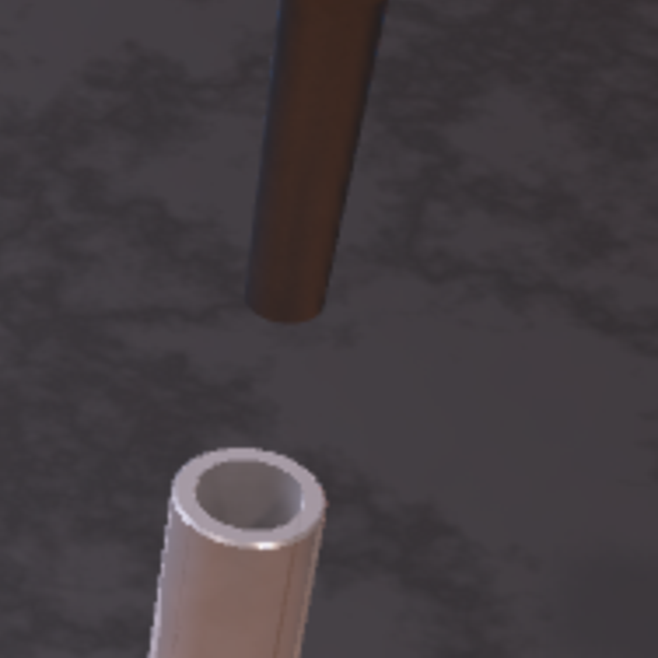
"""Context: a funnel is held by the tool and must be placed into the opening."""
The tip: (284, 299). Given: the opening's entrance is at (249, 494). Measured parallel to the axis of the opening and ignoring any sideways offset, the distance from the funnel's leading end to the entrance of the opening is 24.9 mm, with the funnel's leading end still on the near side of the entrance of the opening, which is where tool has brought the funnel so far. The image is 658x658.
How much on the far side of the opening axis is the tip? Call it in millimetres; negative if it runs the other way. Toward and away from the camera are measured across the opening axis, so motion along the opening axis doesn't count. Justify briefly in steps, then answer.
Tip at (284, 299), opening at (249, 494)
Gap along the axis ≈ 24.9 mm
Pushed straight in, it lands at (251, 498)
Its miss has a component of 3.6 px to the near side
Scale that way ≈ 6.38 px/mm
Offset = 3.6 / 6.38 = 0.6 mm
Final answer: -0.6

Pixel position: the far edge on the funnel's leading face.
(287, 276)

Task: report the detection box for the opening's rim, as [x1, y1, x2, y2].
[194, 459, 304, 530]

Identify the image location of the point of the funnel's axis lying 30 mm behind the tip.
(329, 23)

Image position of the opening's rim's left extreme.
(195, 486)

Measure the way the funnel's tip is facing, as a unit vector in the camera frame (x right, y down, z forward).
[0.00, 0.73, 0.69]
